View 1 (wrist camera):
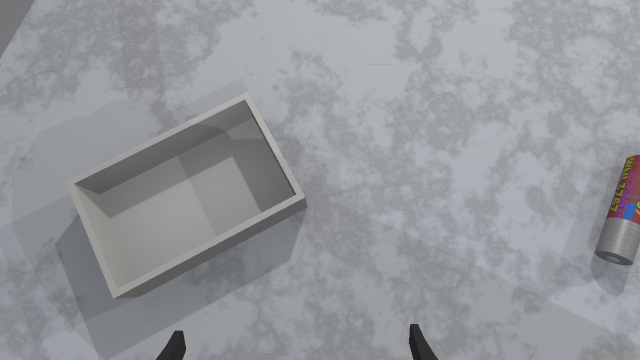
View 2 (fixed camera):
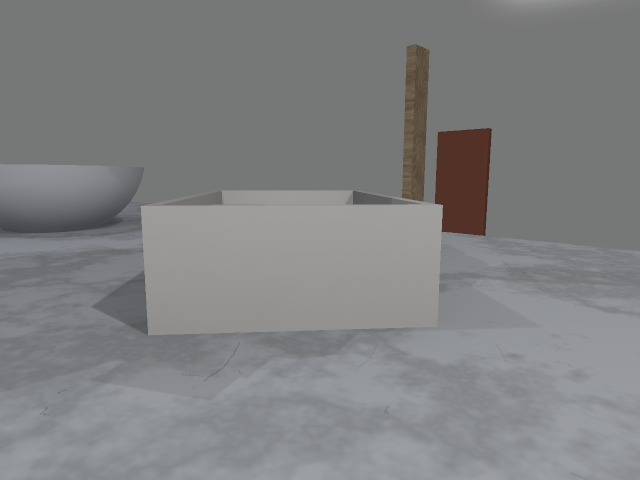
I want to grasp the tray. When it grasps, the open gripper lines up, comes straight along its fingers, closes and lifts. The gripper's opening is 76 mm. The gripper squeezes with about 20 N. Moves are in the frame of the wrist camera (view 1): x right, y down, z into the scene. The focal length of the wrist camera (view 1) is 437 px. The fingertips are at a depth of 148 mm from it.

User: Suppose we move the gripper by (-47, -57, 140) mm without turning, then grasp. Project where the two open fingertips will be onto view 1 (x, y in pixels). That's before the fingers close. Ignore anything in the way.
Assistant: (179, 175) and (294, 172)

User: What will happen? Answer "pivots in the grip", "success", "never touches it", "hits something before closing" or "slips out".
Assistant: hits something before closing
